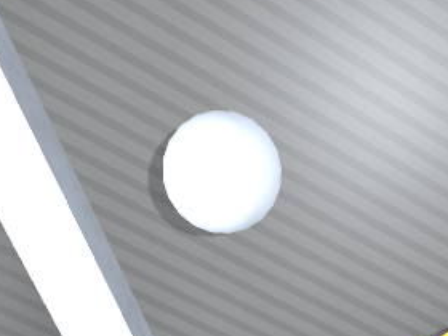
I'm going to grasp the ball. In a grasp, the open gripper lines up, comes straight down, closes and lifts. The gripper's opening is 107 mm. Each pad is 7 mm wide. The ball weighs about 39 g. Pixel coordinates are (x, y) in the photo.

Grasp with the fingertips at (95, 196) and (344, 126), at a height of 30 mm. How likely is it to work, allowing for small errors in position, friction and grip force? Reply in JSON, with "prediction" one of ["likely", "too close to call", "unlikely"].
{"prediction": "likely"}
